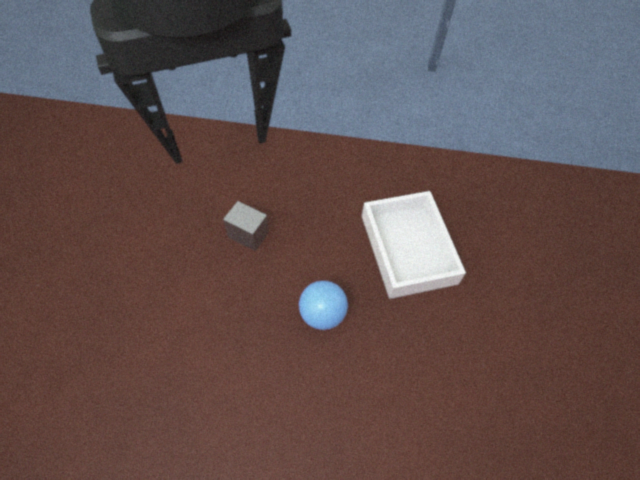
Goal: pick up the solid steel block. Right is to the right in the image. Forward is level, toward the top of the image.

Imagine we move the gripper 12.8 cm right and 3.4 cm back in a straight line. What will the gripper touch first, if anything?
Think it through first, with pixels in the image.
Path of the gripper's tip: [221, 150] to [401, 191]
Height above the table: 14.1 cm to 14.1 cm
Nothing is in the way.
Answer: Nothing
